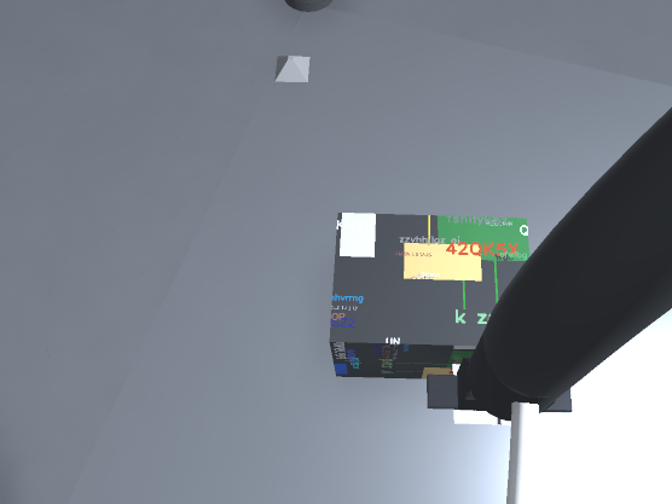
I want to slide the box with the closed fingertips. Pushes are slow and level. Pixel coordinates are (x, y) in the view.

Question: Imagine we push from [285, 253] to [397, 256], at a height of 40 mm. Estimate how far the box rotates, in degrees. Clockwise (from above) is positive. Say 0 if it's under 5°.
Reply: 19
